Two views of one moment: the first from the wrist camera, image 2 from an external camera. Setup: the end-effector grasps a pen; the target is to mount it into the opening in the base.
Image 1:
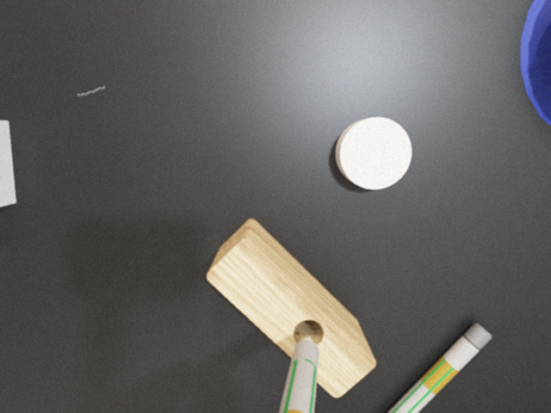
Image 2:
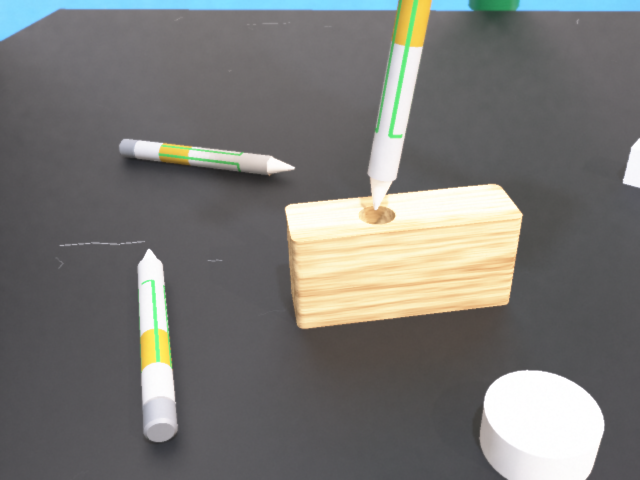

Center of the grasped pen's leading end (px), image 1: [308, 337]
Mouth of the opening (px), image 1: [308, 334]
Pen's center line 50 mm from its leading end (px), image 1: [298, 403]
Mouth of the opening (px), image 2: [376, 214]
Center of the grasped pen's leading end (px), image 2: [375, 209]
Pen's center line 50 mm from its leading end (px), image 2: [400, 77]
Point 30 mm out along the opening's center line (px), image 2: [378, 141]
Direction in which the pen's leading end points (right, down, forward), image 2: [-0.13, 0.87, 0.48]
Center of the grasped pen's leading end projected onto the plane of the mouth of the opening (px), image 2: [375, 213]
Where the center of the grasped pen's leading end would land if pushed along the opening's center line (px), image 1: [308, 335]
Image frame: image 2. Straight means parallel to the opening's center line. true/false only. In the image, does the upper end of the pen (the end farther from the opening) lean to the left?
false
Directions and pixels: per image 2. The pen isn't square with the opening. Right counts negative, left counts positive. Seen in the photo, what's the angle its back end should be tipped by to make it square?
9°
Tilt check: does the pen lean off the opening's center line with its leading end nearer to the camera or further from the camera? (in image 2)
Nearer
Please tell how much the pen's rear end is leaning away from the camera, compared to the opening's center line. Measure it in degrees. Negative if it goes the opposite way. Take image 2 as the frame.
5
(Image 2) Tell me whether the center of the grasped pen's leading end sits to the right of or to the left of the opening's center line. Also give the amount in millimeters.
Left, 1 mm
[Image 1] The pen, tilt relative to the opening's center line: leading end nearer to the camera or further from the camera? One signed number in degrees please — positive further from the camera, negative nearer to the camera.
6
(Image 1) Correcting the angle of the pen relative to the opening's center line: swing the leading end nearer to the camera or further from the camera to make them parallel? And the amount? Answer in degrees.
Nearer, 6°
